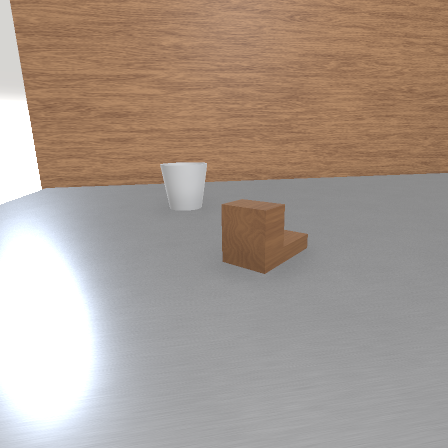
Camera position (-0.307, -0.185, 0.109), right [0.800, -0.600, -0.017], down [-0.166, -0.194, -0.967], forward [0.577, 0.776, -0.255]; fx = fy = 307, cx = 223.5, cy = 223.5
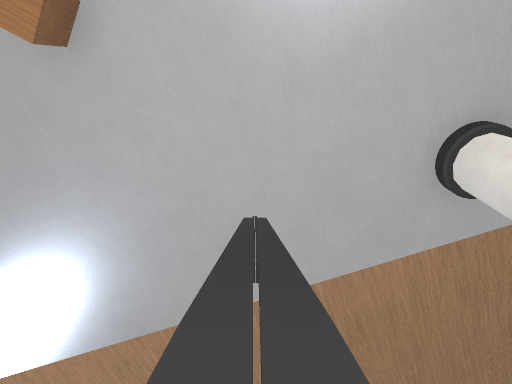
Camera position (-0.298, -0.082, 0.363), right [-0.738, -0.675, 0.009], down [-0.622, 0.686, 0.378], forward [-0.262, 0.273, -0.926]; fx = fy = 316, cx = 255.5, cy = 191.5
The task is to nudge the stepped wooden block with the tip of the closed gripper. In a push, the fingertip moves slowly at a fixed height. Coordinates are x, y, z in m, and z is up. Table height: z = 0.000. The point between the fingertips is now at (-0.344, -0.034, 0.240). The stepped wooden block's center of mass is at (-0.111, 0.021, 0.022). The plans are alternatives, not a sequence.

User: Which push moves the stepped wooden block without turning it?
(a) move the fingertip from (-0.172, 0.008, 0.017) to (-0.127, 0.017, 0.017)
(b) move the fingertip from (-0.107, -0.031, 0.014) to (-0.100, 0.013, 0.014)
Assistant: (a)

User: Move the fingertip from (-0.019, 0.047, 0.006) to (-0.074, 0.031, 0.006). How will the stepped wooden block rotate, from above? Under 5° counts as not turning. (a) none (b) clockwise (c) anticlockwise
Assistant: a

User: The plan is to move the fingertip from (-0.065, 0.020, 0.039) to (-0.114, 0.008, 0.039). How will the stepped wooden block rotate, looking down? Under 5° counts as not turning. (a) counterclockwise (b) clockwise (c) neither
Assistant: b

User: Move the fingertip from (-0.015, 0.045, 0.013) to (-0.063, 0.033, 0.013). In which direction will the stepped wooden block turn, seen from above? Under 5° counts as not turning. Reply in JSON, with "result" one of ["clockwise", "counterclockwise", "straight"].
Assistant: {"result": "straight"}
